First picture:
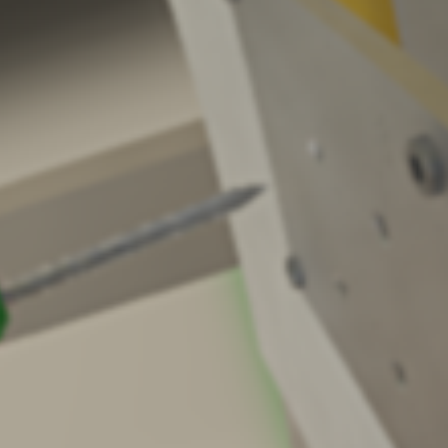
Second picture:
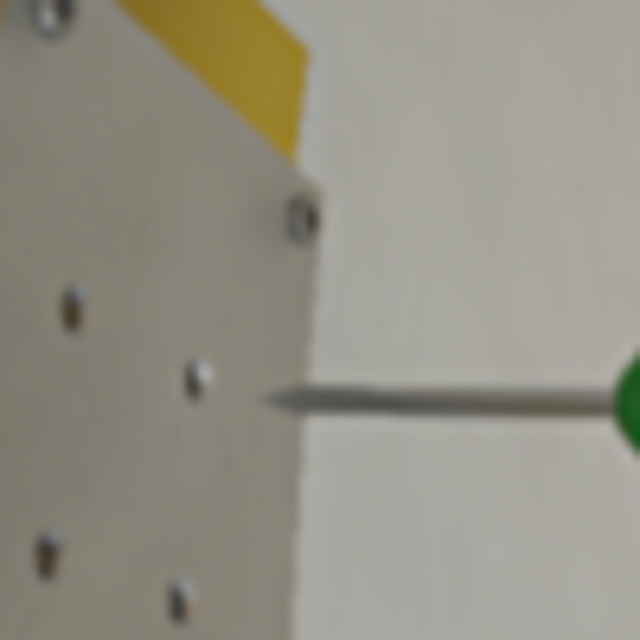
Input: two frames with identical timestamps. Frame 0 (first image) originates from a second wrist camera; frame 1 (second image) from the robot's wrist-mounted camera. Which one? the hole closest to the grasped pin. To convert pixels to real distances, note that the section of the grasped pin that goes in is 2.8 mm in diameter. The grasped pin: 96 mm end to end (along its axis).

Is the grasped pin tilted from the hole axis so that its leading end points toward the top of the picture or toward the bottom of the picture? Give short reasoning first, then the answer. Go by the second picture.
Leading end at (260, 399)
30 mm back along its center line: (563, 403)
If it were straight, that would be at (569, 378)
The difference has a component of 24.1 px toward the bottom of the picture
At about 11.93 px/mm, that's 24.1 / 11.93 = 2.0 mm
Its rear end leans asin(2.0 / 30) = 4° that way, so its leading end points toward the top of the picture
Answer: Up
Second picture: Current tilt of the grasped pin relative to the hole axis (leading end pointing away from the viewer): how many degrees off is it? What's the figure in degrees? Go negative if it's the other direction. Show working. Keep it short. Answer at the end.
Leading end at (260, 399)
30 mm back along its center line: (563, 403)
If it were straight, that would be at (569, 378)
The difference has a component of 6.4 px toward the viewer
At about 3.79 px/mm, that's 6.4 / 3.79 = 1.7 mm
Its rear end leans asin(1.7 / 30) = 3° that way, so its leading end points away from the viewer
Answer: +3
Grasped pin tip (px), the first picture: (267, 185)
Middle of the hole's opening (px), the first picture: (315, 152)
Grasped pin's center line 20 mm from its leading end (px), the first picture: (120, 247)
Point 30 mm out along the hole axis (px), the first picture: (91, 227)
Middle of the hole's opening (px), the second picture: (198, 382)
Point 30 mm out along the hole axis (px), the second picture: (492, 361)
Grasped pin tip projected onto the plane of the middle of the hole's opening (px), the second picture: (190, 404)
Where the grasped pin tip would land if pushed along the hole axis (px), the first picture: (323, 167)
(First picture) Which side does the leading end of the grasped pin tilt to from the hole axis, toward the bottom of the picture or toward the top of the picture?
Up
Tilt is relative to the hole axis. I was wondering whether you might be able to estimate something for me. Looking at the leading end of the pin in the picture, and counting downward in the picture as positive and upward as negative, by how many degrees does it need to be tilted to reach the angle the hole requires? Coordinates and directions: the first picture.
+4°
